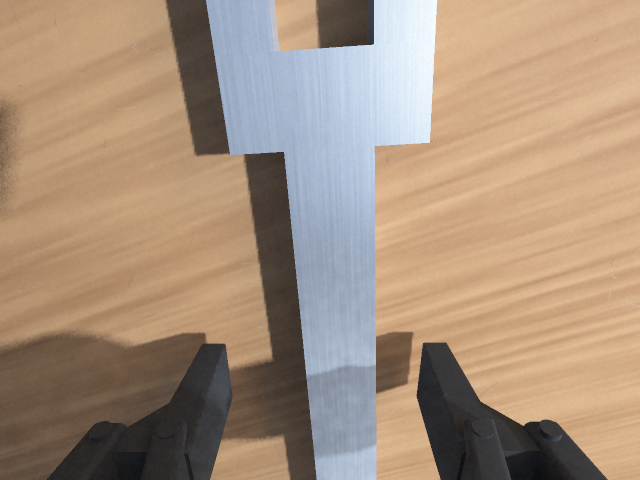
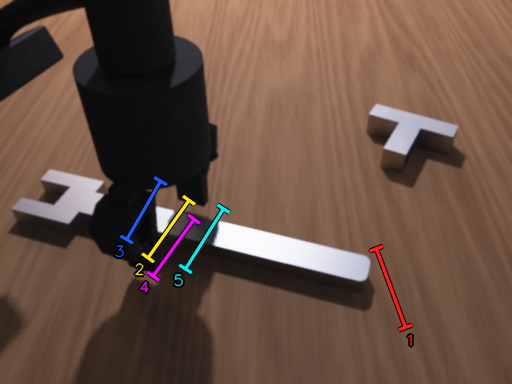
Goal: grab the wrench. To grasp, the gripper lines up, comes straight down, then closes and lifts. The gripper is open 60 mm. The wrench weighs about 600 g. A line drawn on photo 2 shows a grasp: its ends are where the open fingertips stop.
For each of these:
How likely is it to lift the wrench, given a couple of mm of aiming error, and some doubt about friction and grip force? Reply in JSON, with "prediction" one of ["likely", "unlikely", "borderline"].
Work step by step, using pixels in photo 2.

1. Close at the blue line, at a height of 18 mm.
Open fingertips: [126, 239] and [160, 181]
Way in: clear.
Between the pads: nothing. They close 6 mm short of it.
Answer: {"prediction": "unlikely"}
